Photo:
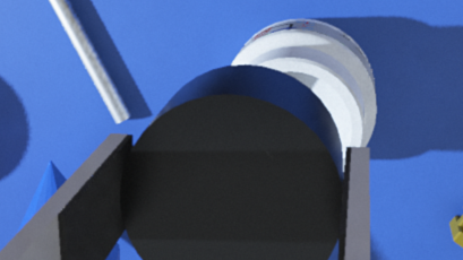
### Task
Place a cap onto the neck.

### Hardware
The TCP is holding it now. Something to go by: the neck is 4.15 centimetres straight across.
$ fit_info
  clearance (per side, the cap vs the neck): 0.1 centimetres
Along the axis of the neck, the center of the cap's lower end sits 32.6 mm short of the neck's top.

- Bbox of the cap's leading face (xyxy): [153, 64, 342, 246]
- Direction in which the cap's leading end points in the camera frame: [0.08, -0.18, 0.98]
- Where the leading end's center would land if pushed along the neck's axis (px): (264, 113)
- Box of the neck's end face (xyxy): [222, 61, 361, 193]
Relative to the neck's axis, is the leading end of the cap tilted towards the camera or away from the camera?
Away
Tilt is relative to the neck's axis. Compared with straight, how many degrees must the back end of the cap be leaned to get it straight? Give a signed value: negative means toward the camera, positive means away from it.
+2°
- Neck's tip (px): (291, 129)
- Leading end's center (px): (246, 157)
